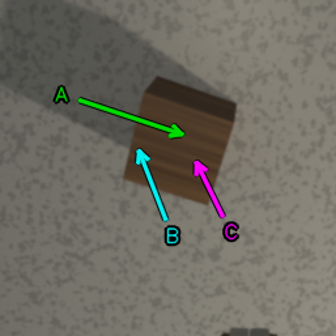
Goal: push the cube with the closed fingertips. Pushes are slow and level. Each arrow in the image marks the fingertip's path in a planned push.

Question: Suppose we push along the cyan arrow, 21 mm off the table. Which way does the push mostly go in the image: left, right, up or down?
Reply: up

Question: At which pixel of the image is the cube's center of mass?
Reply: (182, 139)

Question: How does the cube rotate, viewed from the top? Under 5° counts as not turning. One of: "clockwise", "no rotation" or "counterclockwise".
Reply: clockwise
